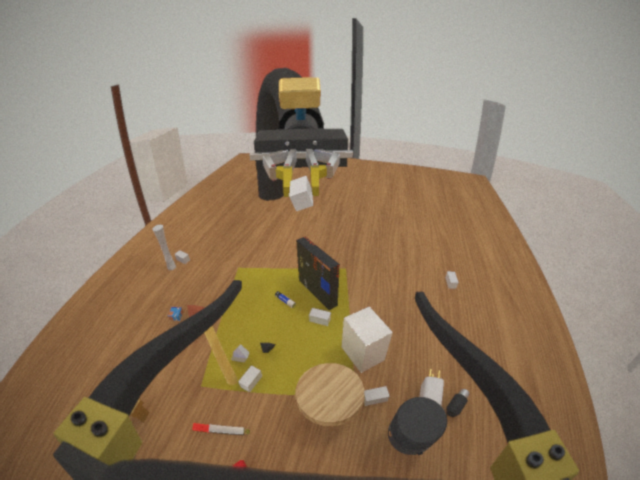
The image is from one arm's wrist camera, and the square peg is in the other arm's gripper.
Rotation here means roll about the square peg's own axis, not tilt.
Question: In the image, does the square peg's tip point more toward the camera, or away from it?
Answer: Toward
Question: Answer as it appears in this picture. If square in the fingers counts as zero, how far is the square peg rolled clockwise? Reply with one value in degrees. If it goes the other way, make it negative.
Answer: -20
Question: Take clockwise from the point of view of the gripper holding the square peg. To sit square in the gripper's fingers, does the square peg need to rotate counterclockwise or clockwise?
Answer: Counterclockwise
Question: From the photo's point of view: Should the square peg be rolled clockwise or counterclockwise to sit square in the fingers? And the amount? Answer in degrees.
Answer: 20 degrees clockwise
